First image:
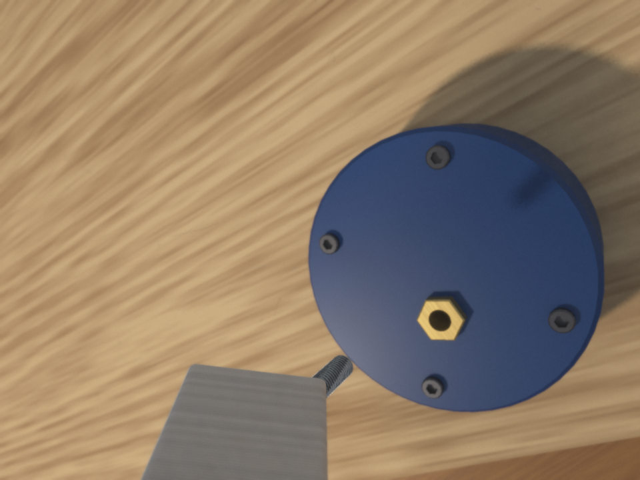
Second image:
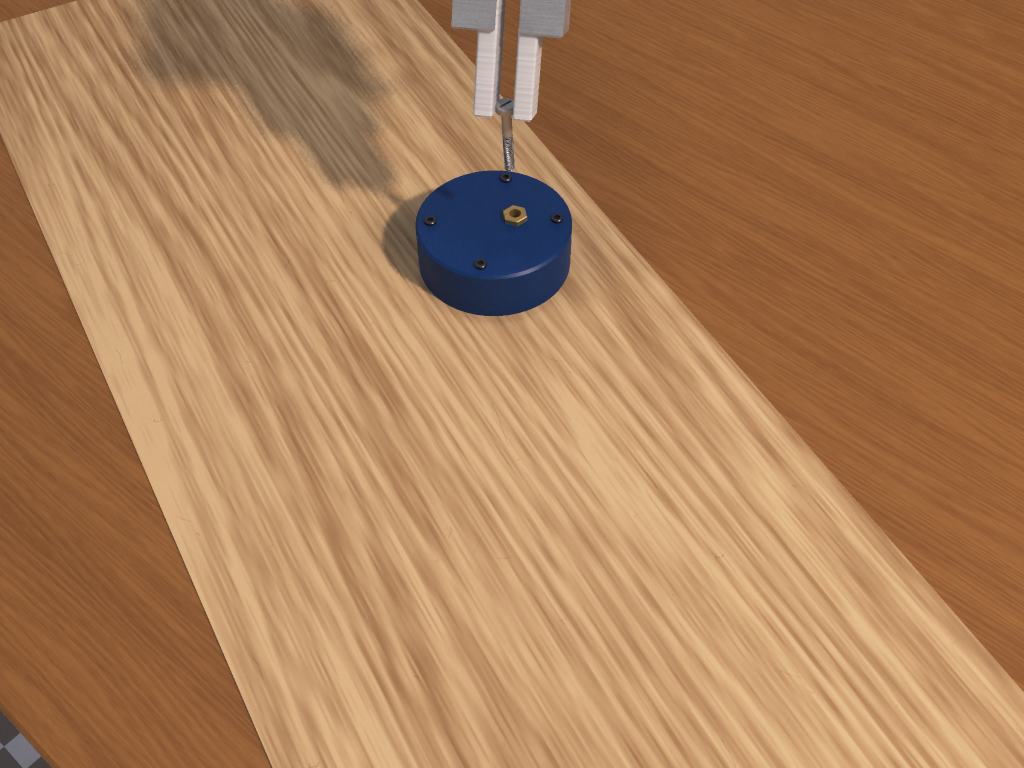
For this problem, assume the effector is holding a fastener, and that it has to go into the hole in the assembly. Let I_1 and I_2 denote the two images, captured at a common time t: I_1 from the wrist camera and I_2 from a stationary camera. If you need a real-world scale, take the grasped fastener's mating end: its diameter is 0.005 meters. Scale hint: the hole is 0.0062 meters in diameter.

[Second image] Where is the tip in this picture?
(509, 168)

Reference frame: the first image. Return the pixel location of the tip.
(343, 365)

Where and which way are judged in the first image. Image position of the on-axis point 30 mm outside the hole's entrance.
(403, 368)

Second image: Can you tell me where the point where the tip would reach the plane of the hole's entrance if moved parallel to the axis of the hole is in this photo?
(510, 227)

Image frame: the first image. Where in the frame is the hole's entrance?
(439, 320)

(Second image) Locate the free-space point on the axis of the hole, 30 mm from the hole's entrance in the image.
(514, 167)

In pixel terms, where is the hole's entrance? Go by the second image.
(515, 213)

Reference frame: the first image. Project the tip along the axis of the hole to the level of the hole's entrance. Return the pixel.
(402, 305)

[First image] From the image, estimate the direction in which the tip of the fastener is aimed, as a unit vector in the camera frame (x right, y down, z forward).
[0.46, -0.18, 0.87]

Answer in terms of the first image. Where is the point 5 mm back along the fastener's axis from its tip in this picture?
(332, 374)

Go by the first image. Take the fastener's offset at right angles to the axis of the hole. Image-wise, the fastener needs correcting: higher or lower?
Lower

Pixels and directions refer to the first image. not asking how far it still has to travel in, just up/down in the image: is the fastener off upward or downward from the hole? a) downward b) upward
b

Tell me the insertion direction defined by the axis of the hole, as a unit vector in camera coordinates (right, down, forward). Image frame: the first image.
[0.46, -0.22, 0.86]

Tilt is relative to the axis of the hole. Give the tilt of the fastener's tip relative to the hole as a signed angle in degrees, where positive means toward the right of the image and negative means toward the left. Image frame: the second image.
+2°
